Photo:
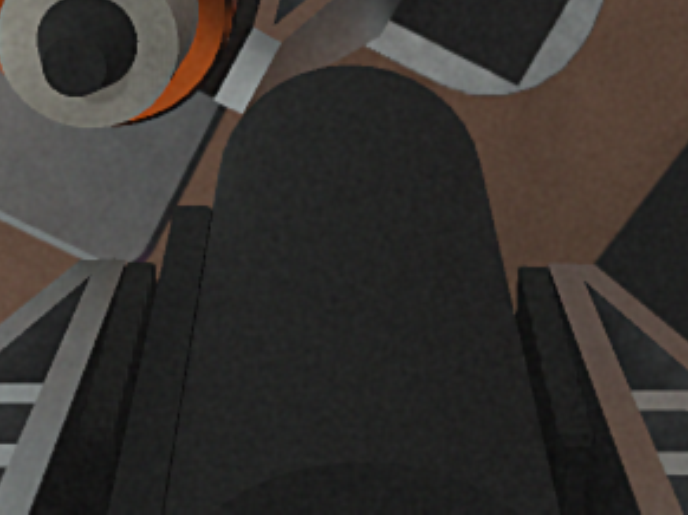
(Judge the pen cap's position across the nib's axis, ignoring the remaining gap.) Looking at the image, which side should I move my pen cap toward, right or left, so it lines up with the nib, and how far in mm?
Left, 21.7 mm
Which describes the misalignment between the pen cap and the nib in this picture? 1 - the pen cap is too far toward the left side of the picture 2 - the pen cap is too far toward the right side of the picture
2
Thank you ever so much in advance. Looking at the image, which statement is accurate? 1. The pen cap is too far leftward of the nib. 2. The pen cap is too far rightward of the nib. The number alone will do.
2
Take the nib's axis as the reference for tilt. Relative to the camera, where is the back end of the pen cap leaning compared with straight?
Away from the camera
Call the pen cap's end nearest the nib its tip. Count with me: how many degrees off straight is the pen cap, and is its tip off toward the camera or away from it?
2 degrees, toward the camera.
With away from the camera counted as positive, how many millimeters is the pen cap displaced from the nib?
4.3 mm
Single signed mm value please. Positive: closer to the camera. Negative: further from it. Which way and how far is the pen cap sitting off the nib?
-4.3
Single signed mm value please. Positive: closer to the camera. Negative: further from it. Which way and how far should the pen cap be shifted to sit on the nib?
4.3
